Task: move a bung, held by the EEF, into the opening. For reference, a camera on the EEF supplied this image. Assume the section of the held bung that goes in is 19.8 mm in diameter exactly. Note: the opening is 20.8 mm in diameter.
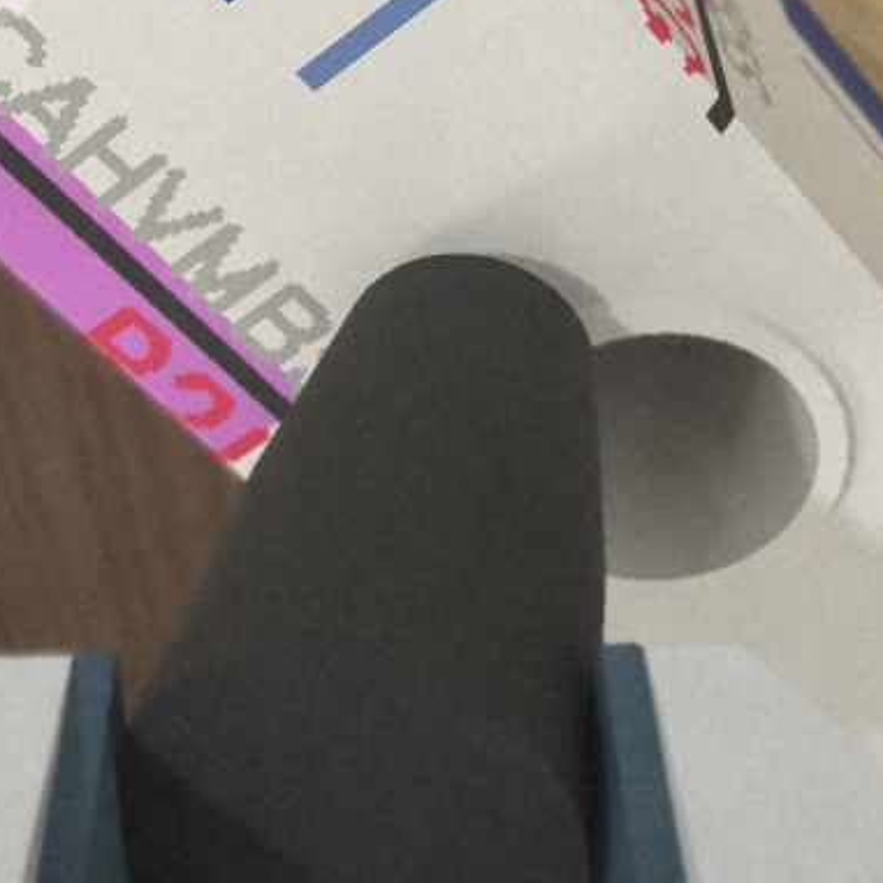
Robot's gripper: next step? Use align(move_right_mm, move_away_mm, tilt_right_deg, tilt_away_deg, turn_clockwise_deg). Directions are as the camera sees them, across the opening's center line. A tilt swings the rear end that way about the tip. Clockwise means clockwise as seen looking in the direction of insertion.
align(11.7, 10.5, 7, 5, 0)
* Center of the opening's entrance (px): (658, 462)
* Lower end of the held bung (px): (466, 367)
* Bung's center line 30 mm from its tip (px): (379, 705)
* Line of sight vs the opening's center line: 40 degrees
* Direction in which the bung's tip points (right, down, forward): [0.17, -0.44, 0.88]
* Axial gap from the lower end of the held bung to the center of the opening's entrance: 2.5 mm
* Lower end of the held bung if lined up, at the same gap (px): (662, 487)
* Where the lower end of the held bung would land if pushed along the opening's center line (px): (466, 344)
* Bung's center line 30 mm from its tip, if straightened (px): (465, 745)
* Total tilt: 9 degrees
